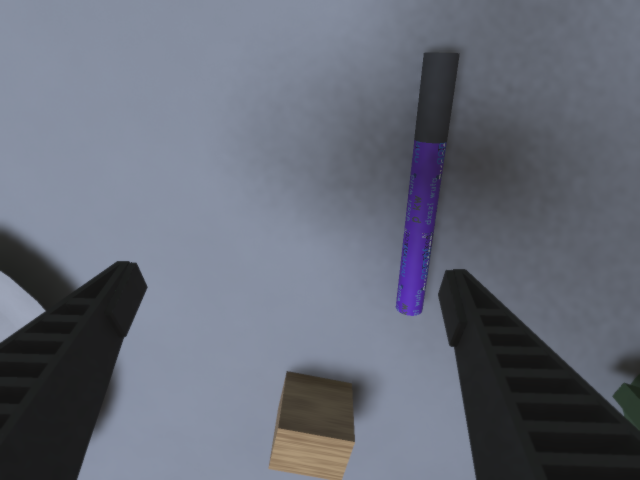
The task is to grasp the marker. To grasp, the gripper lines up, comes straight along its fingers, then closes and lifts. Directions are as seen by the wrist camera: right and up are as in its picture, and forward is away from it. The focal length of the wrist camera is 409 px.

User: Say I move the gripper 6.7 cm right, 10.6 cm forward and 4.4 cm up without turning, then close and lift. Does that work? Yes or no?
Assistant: Yes
